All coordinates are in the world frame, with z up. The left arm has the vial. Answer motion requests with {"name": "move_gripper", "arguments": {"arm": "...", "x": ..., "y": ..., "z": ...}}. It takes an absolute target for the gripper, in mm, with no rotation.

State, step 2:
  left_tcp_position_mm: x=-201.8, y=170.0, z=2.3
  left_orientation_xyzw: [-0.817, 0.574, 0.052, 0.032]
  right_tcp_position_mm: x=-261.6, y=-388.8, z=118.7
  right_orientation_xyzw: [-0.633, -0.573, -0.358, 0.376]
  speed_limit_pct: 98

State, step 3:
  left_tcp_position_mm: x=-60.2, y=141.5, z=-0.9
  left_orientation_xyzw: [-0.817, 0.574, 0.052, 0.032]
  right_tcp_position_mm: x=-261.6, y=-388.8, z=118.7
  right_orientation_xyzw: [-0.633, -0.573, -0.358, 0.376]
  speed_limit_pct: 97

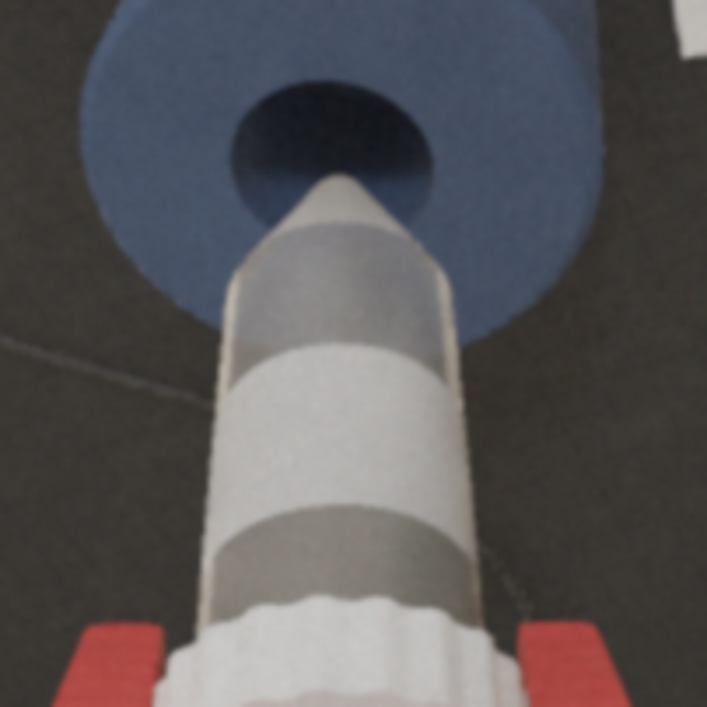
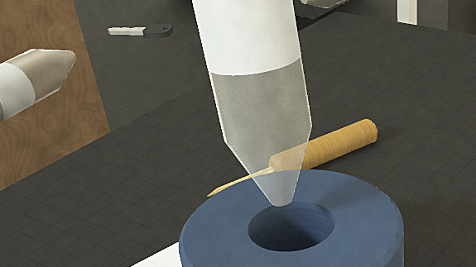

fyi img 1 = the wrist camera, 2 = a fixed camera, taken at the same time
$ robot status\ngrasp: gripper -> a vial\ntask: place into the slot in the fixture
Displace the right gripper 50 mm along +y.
{"name": "move_gripper", "arguments": {"arm": "right", "x": -261.6, "y": -338.8, "z": 118.7}}

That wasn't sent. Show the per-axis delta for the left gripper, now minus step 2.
x=141.6, y=-28.5, z=-3.2

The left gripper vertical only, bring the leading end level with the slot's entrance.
{"name": "move_gripper", "arguments": {"arm": "left", "x": -60.2, "y": 141.5, "z": -9.5}}
